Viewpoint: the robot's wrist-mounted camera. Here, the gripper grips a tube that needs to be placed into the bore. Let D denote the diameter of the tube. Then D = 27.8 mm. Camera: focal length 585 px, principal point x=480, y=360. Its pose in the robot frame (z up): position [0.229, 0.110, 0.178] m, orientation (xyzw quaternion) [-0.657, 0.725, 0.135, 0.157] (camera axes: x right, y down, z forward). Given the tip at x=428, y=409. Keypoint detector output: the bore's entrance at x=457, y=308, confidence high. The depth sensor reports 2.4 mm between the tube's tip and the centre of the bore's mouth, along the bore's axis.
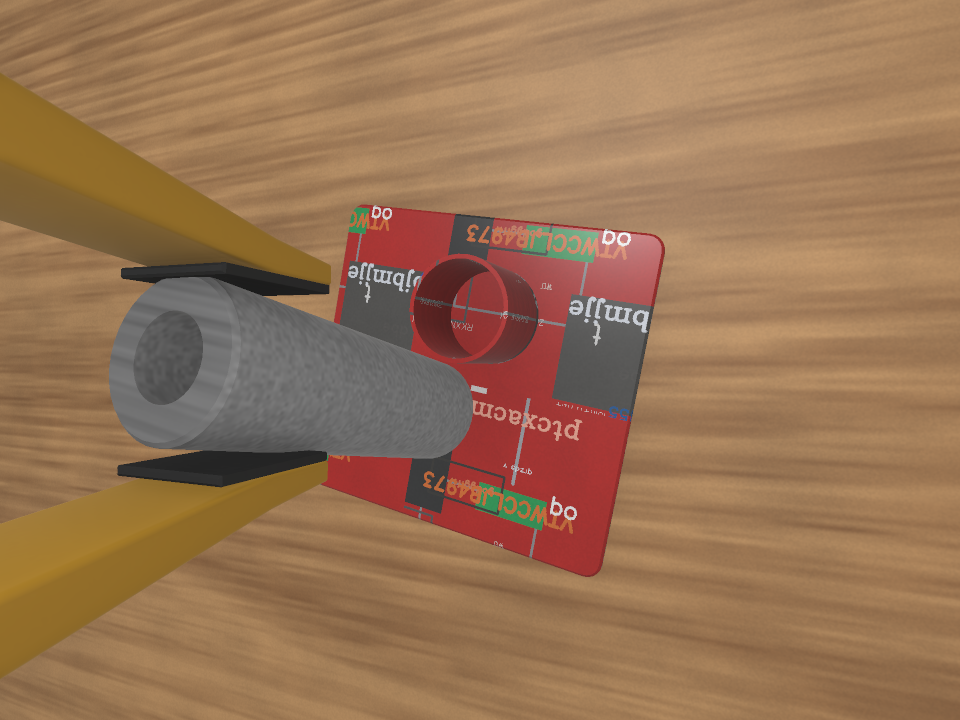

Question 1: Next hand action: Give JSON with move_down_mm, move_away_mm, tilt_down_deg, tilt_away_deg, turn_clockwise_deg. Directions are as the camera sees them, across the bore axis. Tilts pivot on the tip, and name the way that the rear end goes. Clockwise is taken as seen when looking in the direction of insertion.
{"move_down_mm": -29.0, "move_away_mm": -7.0, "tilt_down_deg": 9, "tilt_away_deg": 0, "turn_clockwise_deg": 0}
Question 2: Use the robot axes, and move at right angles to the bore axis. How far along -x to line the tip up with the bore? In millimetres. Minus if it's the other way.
-28
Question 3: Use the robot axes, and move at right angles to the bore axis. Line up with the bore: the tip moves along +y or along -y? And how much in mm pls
11 mm -y
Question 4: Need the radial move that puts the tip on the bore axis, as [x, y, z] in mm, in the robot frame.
[27.9, -10.5, 0.0]
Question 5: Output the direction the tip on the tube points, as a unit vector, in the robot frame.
[-0.16, 0.03, -0.99]
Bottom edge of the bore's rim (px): x=455, y=358
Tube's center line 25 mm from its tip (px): x=381, y=399
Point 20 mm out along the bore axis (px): x=422, y=301
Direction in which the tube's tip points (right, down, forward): [0.39, 0.17, 0.90]
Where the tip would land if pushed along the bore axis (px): x=432, y=408
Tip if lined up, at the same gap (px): x=453, y=307
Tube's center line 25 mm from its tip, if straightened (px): x=379, y=416
